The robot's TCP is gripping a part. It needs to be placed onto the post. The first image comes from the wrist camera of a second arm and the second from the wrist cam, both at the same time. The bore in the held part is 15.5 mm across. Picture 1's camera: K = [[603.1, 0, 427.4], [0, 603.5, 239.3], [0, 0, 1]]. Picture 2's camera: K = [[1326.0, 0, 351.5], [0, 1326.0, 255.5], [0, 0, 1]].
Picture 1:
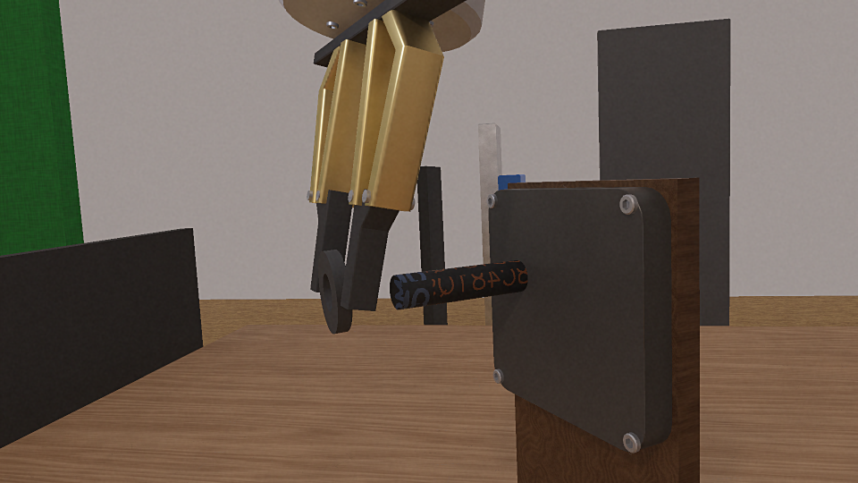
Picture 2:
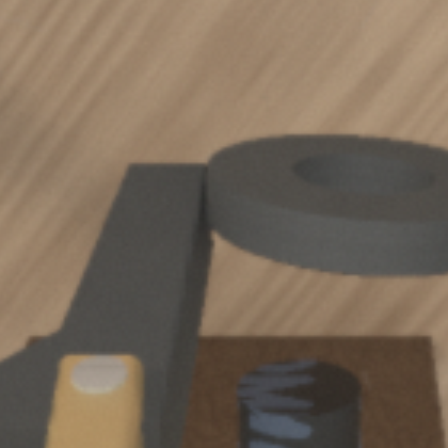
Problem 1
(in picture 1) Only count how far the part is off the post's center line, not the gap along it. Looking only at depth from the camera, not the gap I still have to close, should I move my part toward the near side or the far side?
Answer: Toward the near side.
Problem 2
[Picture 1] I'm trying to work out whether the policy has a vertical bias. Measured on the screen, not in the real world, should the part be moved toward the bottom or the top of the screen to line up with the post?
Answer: Bottom
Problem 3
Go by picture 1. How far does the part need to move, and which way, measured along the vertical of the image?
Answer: 3.7 mm toward the bottom
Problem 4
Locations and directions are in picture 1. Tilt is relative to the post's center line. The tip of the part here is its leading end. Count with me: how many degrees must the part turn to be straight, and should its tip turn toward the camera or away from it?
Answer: 5 degrees, away from the camera.
